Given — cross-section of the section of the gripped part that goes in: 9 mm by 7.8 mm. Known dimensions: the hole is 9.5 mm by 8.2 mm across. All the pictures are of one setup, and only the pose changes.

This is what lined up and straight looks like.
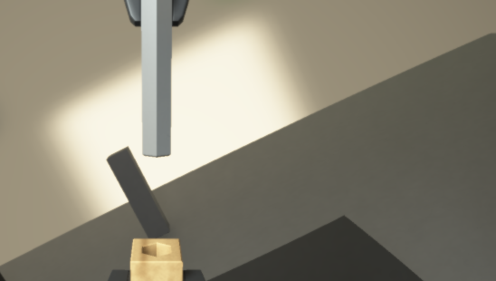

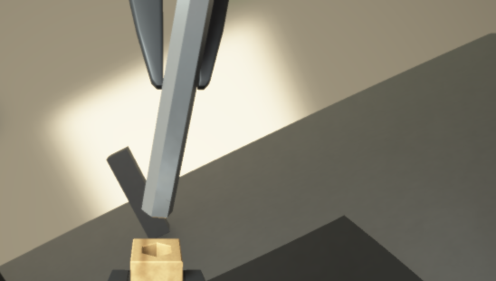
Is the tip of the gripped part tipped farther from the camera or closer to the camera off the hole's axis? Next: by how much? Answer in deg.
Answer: Farther, 6 degrees

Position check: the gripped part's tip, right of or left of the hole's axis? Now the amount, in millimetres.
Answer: 0 mm
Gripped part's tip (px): [156, 212]
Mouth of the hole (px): [156, 249]
